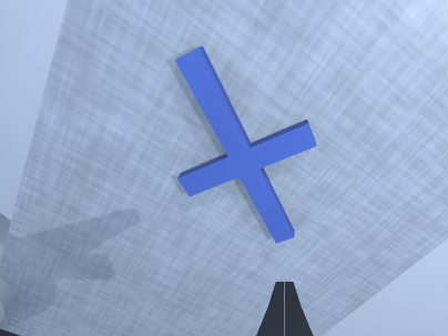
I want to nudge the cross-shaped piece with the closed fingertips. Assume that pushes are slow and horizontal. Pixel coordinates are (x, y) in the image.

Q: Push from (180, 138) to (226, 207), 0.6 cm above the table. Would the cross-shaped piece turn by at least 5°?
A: Yes.
